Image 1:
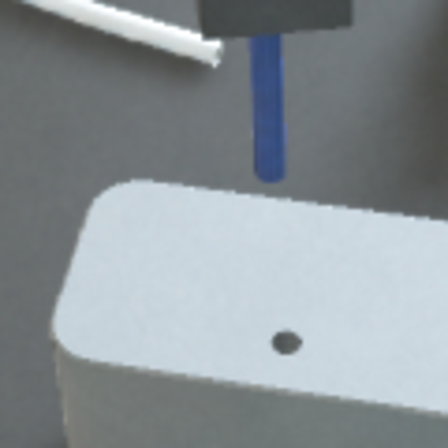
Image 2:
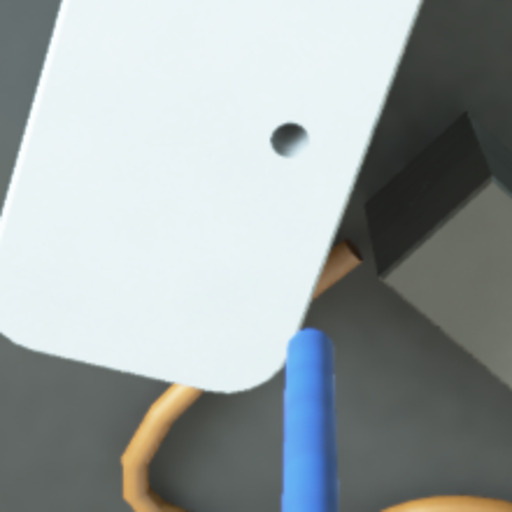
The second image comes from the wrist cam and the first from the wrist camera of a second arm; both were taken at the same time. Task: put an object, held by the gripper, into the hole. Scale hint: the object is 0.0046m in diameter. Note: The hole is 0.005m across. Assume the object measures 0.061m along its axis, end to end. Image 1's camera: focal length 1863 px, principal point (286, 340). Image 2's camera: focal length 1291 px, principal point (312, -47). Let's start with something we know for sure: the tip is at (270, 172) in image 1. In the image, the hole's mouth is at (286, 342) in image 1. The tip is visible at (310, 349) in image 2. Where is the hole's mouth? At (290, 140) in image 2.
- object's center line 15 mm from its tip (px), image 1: (267, 94)
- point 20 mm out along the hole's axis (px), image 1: (286, 261)
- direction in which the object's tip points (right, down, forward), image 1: [0.02, 0.67, 0.74]
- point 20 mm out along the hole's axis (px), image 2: (297, 221)
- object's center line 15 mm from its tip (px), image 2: (310, 455)
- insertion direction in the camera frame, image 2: [-0.06, -0.32, 0.95]
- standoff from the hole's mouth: 40.3 mm
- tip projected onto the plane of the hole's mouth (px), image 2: (291, 157)
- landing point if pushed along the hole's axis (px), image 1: (271, 344)
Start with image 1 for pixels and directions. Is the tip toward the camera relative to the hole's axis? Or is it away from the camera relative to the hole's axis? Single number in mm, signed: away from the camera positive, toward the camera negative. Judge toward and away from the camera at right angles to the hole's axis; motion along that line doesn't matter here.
-0.5
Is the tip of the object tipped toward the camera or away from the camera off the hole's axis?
toward
